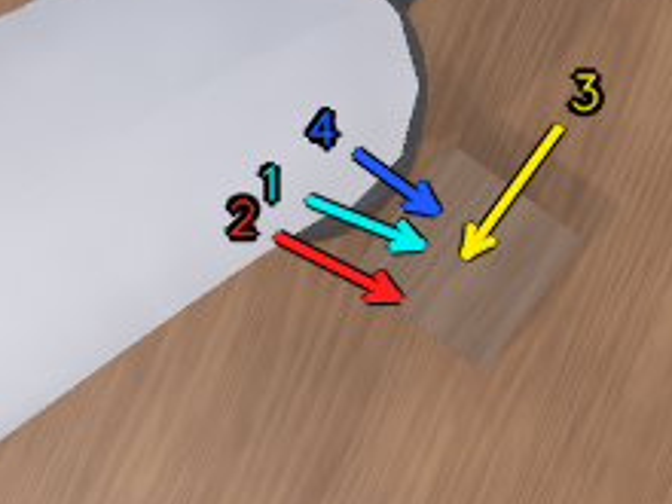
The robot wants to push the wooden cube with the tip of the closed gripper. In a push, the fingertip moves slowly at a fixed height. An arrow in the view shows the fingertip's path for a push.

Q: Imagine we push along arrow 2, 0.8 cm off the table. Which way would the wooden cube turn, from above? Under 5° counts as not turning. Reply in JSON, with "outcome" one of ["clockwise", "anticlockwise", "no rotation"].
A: {"outcome": "anticlockwise"}
